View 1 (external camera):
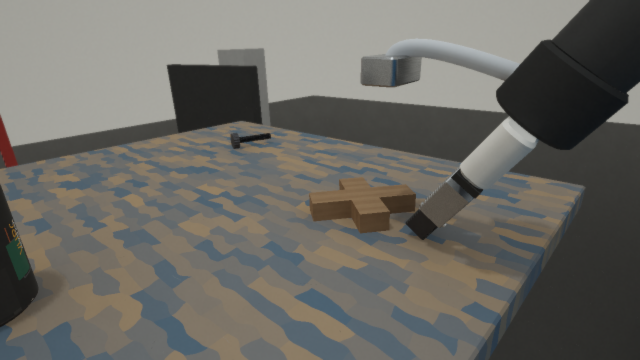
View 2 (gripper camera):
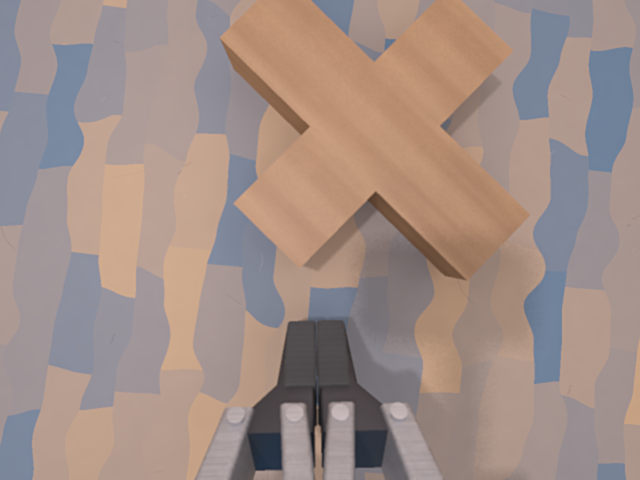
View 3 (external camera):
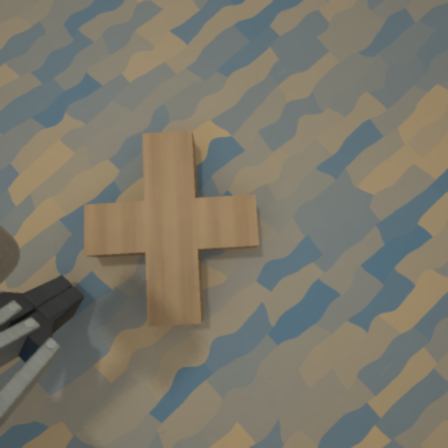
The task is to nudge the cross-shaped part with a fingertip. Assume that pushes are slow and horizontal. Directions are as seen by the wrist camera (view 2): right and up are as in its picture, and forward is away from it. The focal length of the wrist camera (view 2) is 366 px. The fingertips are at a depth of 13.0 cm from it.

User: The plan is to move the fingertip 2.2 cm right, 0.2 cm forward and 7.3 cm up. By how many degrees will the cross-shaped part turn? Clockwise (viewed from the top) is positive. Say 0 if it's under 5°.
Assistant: 0
